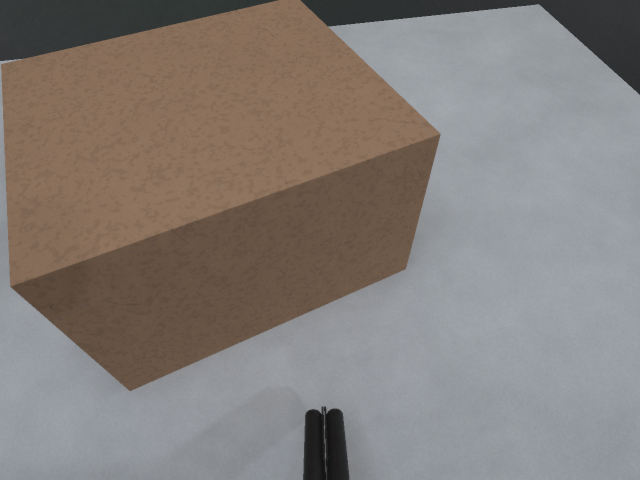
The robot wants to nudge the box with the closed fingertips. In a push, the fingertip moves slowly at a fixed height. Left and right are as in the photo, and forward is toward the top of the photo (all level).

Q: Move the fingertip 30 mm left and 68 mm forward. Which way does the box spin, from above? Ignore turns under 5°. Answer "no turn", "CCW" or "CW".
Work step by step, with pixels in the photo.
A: The push goes from [324, 420] to [249, 246].
In the photo, it goes mostly up.
The center of mass is at [220, 175]. Projected to the push's height, it's at [230, 211].
The push's line passes through the center of mass.
Pushing up, through the center of mass, slides it with almost no turn.
Answer: no turn

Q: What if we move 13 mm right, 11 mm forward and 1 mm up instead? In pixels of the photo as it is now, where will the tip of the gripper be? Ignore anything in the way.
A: [363, 383]
